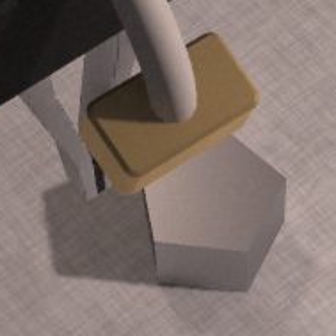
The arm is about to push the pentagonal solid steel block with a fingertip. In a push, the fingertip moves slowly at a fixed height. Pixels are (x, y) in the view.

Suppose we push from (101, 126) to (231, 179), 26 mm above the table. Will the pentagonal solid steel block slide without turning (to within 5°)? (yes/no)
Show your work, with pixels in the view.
In the view, it goes mostly right.
The center of mass is at (210, 212).
The push's line passes above the center of mass.
Pushing right, above the center of mass, turns it clockwise.
Answer: no
